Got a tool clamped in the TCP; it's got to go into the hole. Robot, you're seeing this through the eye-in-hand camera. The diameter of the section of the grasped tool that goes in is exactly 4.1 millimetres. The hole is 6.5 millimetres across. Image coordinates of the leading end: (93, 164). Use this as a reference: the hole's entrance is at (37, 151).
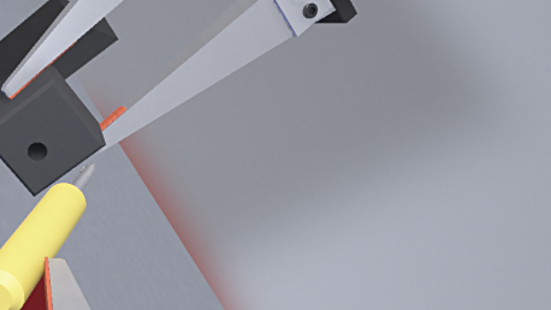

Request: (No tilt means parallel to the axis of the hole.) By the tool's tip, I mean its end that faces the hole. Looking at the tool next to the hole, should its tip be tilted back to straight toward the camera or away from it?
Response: Its tip should be tilted back toward the camera.

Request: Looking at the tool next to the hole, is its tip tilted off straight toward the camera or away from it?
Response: Its tip is tilted off away from the camera.

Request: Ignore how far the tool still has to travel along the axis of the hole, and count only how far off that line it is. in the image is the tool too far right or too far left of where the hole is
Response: too far right

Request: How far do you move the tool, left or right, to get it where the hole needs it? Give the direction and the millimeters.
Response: 16.8 mm left
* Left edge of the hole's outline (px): (27, 153)
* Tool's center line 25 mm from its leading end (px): (70, 195)
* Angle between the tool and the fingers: 20.5°
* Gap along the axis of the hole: 11.6 mm
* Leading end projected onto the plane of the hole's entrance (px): (90, 150)
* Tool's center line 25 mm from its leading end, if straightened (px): (102, 198)
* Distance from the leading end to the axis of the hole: 17.1 mm
